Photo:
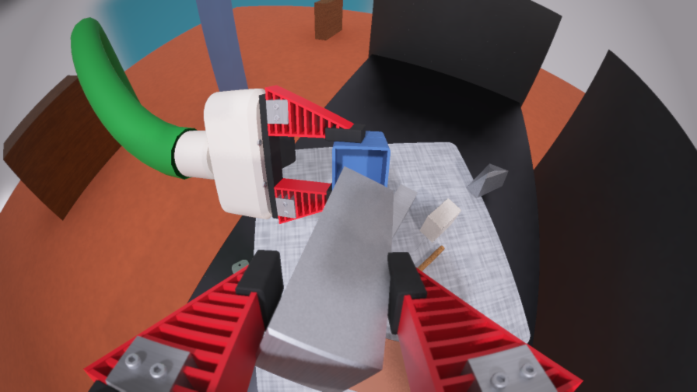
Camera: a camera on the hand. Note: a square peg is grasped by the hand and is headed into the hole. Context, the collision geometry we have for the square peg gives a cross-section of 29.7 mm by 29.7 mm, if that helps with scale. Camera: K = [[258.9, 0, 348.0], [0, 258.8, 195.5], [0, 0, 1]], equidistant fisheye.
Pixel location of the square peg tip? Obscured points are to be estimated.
(357, 198)
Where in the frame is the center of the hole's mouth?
(360, 173)
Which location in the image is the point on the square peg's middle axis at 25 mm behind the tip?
(350, 223)
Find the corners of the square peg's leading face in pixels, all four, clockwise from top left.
(345, 167), (391, 190), (368, 226), (326, 206)
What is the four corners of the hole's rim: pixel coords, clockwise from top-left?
(335, 148), (387, 150), (383, 196), (335, 195)
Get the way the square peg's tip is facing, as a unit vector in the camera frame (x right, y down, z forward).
[0.16, -0.47, 0.87]
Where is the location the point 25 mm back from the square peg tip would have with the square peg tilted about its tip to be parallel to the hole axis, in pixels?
(358, 224)
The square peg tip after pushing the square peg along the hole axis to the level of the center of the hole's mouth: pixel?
(357, 176)
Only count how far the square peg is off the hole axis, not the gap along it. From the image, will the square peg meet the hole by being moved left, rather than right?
No
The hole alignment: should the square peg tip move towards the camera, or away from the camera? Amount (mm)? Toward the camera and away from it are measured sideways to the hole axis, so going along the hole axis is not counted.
2 mm towards
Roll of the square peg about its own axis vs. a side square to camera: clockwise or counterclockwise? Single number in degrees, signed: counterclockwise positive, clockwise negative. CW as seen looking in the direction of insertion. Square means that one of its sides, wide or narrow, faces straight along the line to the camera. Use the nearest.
-12.0
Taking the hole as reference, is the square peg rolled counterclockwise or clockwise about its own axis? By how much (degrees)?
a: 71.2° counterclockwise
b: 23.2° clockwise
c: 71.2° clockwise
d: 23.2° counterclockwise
b
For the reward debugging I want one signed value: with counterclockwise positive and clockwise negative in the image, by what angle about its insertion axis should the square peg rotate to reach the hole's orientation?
23.2°
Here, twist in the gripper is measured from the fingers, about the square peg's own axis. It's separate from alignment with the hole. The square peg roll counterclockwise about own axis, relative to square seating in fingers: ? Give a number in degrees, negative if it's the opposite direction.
-23.2
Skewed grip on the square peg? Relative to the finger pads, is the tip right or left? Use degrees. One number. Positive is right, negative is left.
10.5
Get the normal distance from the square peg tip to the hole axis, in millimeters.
3
